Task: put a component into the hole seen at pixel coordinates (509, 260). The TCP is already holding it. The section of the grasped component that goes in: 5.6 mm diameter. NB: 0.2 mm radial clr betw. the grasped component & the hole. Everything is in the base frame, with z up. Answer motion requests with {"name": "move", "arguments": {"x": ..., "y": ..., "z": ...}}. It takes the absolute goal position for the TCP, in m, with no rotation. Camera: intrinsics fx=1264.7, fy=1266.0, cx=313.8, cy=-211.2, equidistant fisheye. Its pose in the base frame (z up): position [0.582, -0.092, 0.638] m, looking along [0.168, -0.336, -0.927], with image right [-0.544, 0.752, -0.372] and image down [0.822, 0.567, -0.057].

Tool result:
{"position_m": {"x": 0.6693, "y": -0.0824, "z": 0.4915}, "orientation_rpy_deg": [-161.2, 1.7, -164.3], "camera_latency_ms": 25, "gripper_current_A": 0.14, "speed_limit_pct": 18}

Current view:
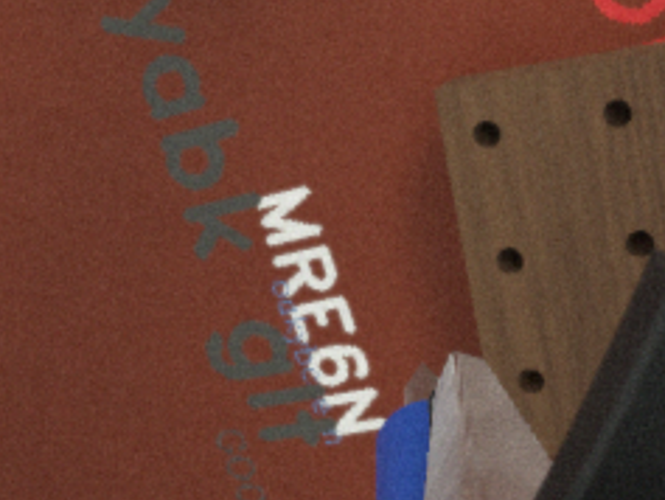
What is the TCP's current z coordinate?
0.4915

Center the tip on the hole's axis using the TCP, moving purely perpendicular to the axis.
{"name": "move", "arguments": {"x": 0.6796, "y": -0.0818, "z": 0.4915}}

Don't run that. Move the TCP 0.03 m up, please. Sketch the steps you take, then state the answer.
Now at {"x": 0.6693, "y": -0.0824, "z": 0.4915}
Move by {"x": 0.0000, "y": 0.0000, "z": 0.0300}
x: 0.6693 + 0.0000 = 0.6693
y: -0.0824 + 0.0000 = -0.0824
z: 0.4915 + 0.0300 = 0.5215
So: {"name": "move", "arguments": {"x": 0.6693, "y": -0.0824, "z": 0.5215}}
